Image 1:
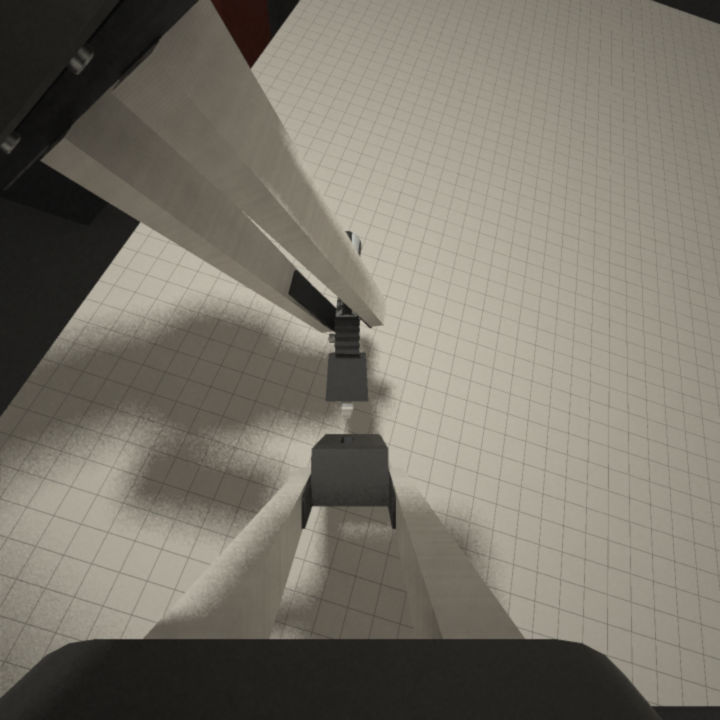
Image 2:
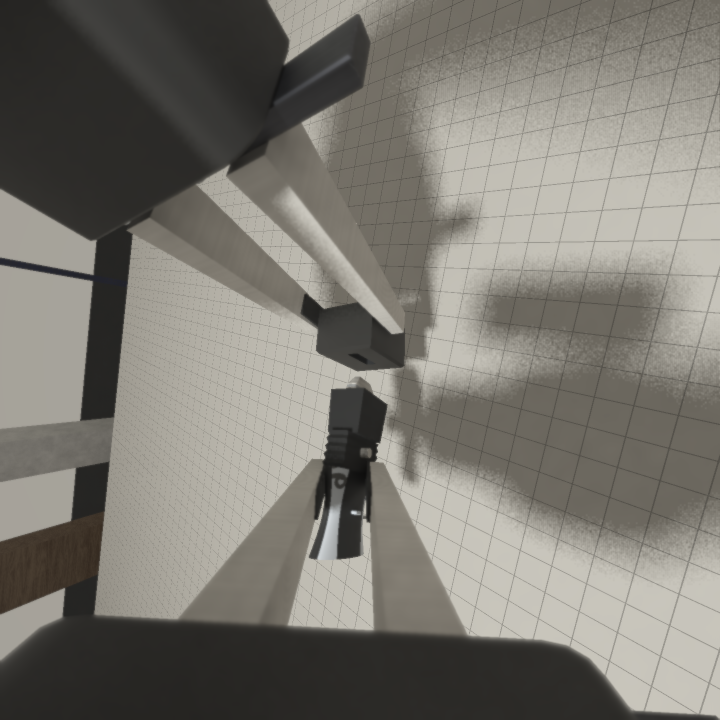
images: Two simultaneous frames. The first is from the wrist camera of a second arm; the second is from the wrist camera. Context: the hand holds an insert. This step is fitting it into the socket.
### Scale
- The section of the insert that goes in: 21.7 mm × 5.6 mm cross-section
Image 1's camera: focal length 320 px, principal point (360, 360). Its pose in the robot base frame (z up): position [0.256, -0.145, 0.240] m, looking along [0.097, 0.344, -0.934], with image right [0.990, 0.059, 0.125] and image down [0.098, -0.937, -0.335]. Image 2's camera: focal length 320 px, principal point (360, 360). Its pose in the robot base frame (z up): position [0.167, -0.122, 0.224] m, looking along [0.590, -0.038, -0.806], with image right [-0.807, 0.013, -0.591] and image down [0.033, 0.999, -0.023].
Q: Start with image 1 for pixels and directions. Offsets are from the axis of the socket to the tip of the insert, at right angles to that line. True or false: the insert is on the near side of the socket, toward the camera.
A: False
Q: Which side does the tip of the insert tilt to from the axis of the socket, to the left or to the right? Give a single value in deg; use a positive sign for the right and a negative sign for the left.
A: 0
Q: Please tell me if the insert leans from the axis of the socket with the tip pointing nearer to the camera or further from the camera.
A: Further
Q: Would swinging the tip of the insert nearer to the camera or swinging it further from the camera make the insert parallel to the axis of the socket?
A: Nearer
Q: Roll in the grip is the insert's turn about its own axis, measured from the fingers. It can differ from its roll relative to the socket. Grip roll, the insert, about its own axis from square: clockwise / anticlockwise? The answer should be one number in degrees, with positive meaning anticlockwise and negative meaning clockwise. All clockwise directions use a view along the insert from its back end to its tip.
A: 30
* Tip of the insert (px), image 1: (347, 415)
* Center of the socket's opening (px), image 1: (347, 439)
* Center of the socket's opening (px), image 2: (362, 359)
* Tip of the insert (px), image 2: (362, 380)
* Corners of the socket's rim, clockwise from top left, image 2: (347, 354), (357, 353), (376, 363), (367, 364)
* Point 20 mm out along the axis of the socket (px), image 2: (360, 396)
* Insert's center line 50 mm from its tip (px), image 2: (349, 479)
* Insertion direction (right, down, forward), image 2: [0.05, -0.96, 0.27]
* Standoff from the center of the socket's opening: 11.4 mm
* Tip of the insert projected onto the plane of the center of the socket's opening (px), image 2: (363, 360)
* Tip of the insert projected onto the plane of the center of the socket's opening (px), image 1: (347, 439)
